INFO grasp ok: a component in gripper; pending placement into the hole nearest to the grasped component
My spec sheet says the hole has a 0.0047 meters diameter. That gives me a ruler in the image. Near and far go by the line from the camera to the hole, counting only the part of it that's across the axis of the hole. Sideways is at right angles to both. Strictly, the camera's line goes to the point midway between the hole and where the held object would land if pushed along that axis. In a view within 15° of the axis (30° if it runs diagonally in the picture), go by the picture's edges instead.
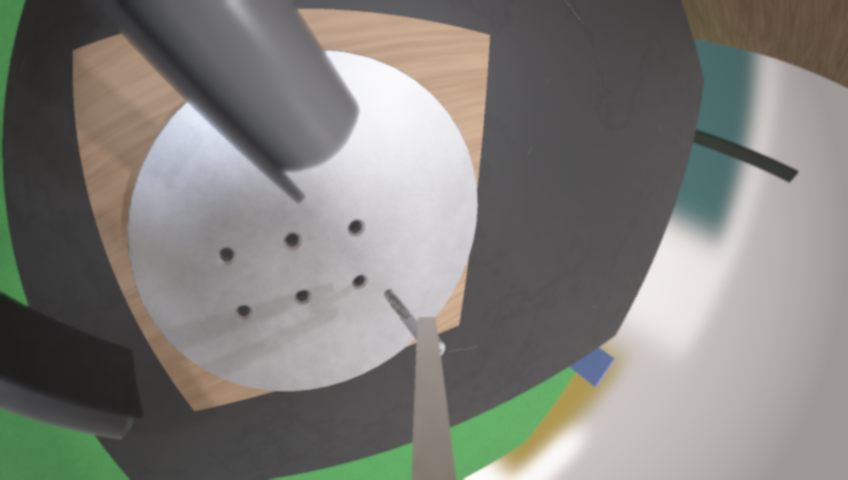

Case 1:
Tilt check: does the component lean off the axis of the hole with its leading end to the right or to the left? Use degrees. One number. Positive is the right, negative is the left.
+2
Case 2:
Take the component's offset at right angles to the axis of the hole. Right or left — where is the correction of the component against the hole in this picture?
Left
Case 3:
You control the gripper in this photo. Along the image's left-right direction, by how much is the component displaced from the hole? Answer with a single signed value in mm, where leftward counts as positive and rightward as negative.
-5.7 mm
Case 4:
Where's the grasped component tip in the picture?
[388, 293]
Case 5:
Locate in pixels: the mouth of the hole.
[360, 282]
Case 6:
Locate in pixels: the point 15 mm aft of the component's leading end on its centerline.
[408, 319]
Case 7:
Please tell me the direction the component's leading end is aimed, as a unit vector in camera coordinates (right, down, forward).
[-0.50, -0.43, 0.75]
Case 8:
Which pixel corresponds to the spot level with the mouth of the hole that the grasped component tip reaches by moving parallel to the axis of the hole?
[373, 275]
